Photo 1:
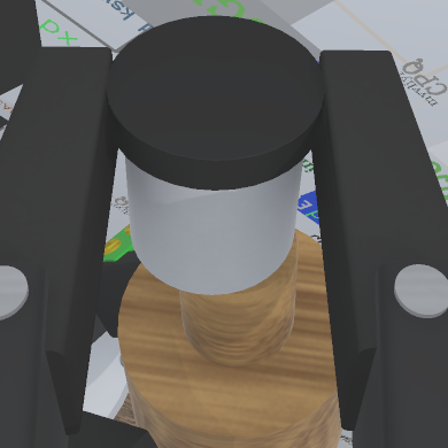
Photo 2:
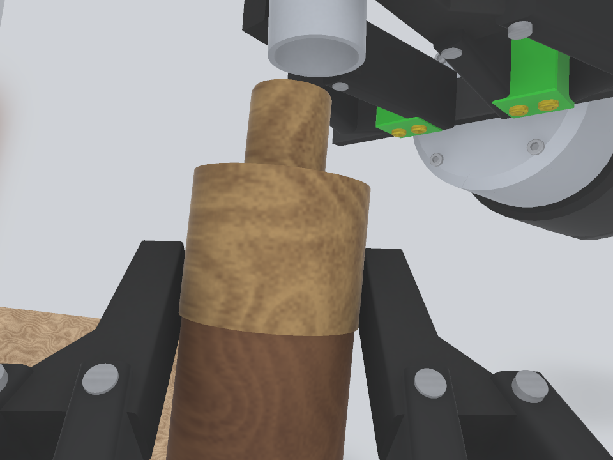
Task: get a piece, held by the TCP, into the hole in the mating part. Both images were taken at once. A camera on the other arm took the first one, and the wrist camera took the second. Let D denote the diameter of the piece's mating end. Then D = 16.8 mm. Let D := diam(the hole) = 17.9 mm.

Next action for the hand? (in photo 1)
Tilt the piece's tail end 3 degrees left and 3 degrees towards the camera, pivoting on its tip. Shift the piece 3.2 mm left and 3.7 mm towards the camera. Then guide it straight in.
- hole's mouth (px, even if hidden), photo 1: (213, 224)
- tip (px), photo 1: (236, 241)
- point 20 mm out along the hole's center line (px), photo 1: (210, 316)
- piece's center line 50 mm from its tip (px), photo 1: (240, 409)
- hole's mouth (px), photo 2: (316, 58)
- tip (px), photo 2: (292, 94)
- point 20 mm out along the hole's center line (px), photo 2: (314, 152)
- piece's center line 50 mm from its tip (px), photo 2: (268, 335)
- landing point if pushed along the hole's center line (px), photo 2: (293, 57)
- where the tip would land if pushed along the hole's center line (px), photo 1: (238, 202)

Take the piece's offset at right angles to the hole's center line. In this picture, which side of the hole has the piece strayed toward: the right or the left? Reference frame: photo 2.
It has strayed toward the left.

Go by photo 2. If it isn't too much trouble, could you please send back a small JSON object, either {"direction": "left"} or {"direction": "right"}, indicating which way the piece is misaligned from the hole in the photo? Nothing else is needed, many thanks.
{"direction": "left"}
